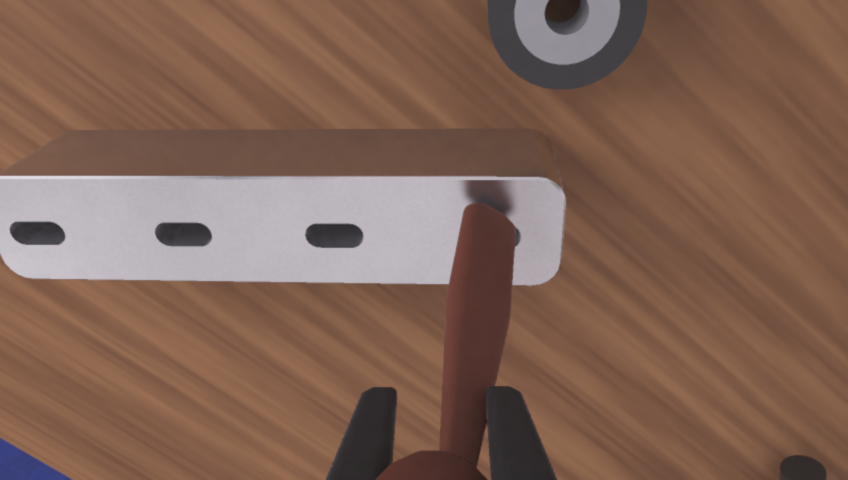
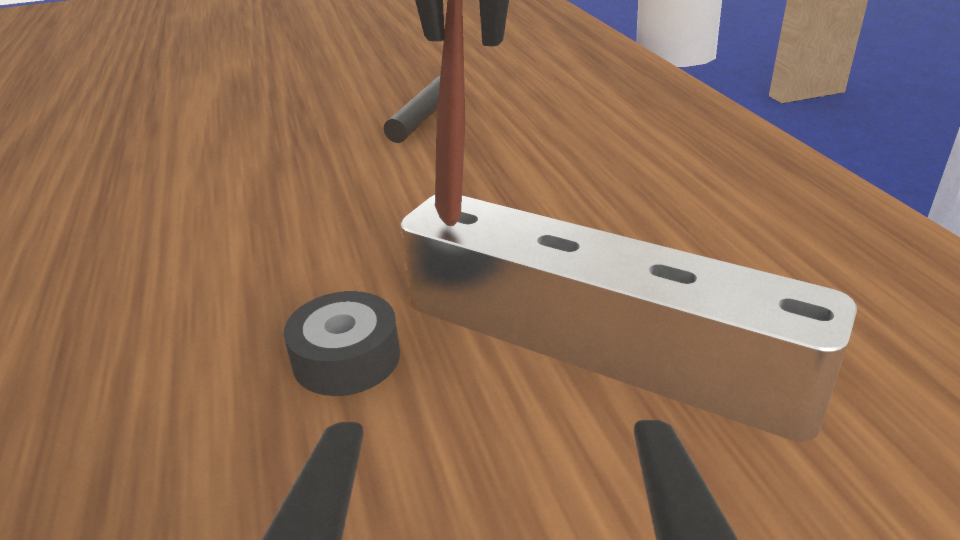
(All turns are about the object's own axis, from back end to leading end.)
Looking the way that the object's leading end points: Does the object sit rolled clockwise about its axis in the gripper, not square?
yes
